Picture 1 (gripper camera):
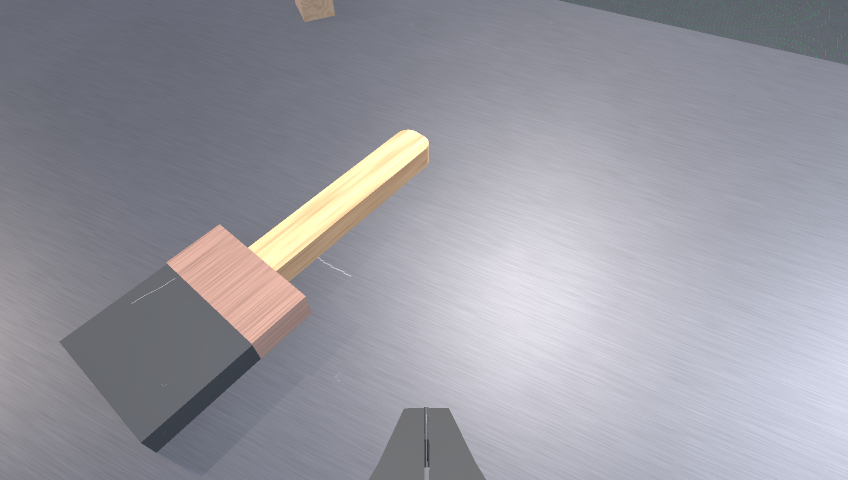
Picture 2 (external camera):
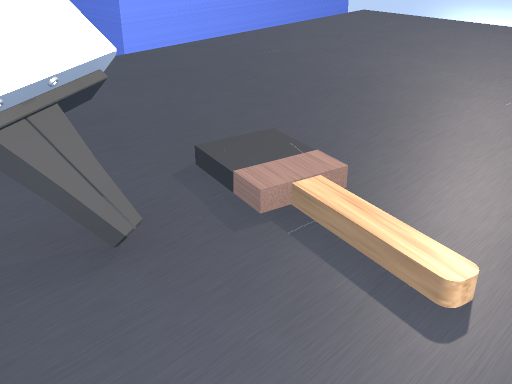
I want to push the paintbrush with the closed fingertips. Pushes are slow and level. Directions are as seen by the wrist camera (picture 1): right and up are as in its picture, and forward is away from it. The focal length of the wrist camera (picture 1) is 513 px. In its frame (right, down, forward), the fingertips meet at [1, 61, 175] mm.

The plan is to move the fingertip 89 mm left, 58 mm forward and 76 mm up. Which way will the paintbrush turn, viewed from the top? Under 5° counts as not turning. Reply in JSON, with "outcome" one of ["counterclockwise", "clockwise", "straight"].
{"outcome": "counterclockwise"}

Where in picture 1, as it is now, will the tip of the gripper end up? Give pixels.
[229, 207]

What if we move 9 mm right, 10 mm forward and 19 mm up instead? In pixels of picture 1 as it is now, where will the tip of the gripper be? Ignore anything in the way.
[452, 358]
